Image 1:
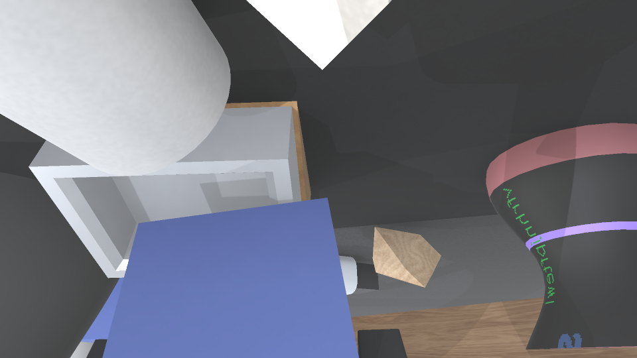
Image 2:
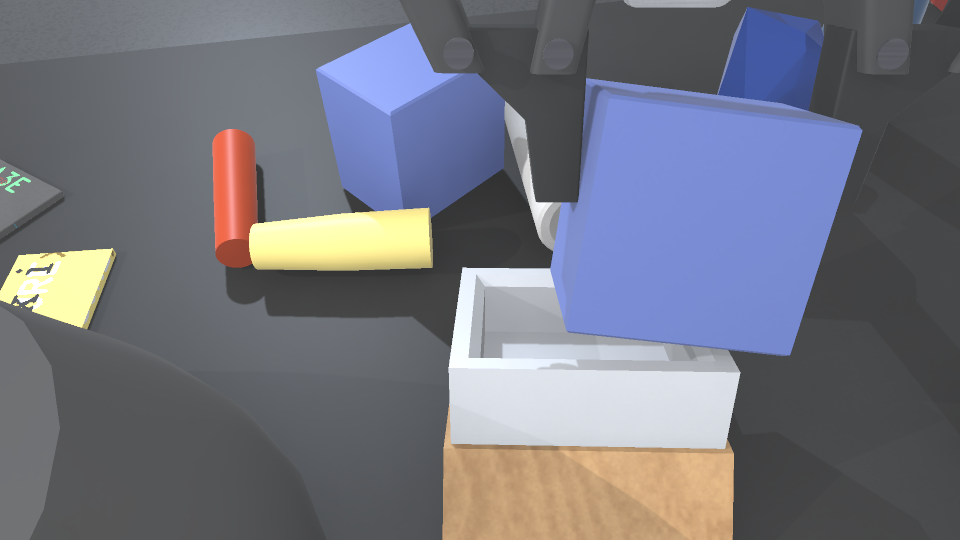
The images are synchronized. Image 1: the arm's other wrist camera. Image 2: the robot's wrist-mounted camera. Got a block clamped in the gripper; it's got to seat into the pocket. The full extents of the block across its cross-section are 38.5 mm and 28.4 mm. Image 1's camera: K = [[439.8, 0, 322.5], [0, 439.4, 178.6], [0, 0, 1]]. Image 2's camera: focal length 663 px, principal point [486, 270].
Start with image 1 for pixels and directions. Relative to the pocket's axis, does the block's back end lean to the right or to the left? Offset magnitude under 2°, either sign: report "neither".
Right

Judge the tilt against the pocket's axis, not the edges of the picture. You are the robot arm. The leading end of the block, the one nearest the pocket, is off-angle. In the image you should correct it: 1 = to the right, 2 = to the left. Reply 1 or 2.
1

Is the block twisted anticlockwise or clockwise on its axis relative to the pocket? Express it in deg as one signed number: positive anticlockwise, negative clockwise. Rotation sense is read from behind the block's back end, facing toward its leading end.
2

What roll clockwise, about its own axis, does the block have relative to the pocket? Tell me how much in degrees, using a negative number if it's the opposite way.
-2

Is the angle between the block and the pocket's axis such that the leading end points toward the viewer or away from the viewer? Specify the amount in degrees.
Away, 7°

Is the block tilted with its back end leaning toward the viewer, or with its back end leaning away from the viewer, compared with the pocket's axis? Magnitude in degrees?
Toward, 7°

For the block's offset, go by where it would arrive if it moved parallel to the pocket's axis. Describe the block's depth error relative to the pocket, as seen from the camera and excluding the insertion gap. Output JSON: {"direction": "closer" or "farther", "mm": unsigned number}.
{"direction": "farther", "mm": 0.9}
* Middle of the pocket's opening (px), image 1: [184, 227]
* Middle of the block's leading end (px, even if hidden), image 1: [246, 253]
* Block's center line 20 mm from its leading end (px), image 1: [245, 333]
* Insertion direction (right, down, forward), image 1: [-0.01, -0.72, 0.70]
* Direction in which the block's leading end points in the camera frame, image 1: [-0.12, -0.64, 0.76]
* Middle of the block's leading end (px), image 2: [657, 311]
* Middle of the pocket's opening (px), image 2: [581, 312]
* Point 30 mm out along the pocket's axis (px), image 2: [592, 166]
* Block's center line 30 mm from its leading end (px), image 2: [694, 153]
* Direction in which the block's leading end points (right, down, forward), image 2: [-0.12, 0.93, 0.35]
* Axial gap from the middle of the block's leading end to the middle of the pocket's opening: 3.6 mm
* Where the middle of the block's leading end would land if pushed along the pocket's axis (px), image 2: [655, 327]
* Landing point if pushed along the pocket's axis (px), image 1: [248, 240]

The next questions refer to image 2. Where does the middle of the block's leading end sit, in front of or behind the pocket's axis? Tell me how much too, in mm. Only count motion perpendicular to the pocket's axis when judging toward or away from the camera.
In front, 2.6 mm

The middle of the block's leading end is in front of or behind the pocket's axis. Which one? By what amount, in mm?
In front, 2.6 mm
